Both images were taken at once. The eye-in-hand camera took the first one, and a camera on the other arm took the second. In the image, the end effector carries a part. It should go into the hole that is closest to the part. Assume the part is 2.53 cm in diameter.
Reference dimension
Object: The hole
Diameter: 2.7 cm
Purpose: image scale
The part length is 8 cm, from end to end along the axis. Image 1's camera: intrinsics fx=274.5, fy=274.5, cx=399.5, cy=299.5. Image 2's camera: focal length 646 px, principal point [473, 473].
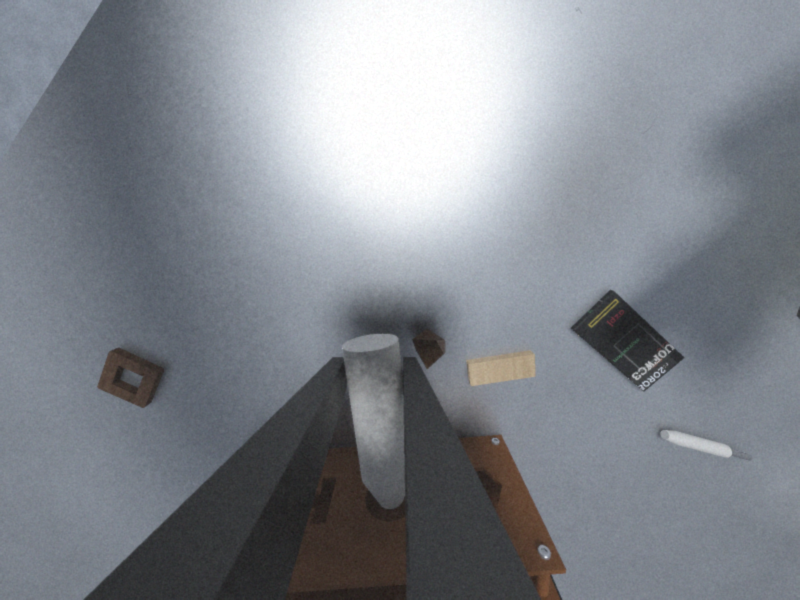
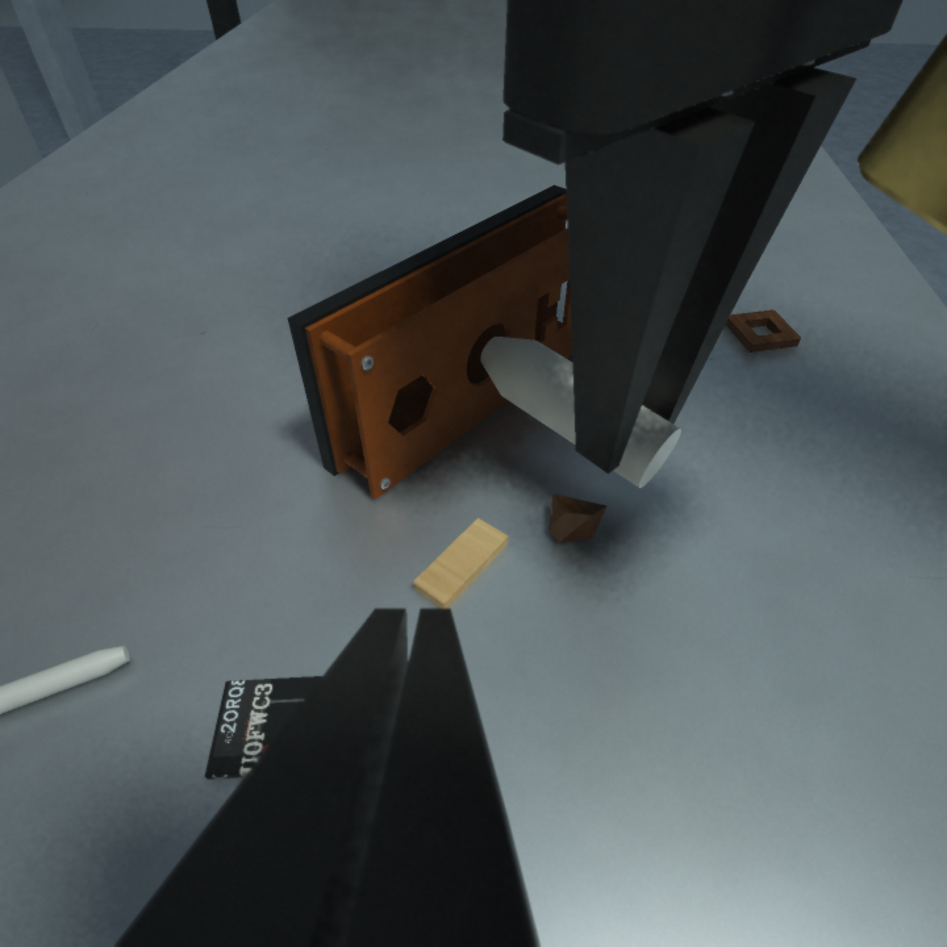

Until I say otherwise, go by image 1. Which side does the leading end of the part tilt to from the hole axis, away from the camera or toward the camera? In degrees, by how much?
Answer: Toward, 7.0 degrees
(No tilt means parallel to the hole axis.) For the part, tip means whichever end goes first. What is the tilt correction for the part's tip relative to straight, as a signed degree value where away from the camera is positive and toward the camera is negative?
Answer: +7.0°
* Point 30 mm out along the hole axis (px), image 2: [547, 386]
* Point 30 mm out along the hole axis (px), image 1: [385, 444]
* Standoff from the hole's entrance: 0.9 mm
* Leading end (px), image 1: [391, 497]
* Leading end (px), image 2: [490, 350]
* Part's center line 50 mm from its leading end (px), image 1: [378, 403]
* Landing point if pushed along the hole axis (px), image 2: [489, 349]
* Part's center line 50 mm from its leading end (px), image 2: [591, 415]
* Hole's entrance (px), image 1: [391, 493]
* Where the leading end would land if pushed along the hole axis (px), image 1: [391, 499]
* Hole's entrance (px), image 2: [488, 355]
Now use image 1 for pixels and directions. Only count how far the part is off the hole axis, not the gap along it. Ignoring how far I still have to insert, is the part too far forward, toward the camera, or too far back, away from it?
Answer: It's too far forward.
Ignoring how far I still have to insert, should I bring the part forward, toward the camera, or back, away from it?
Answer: I should bring it back.
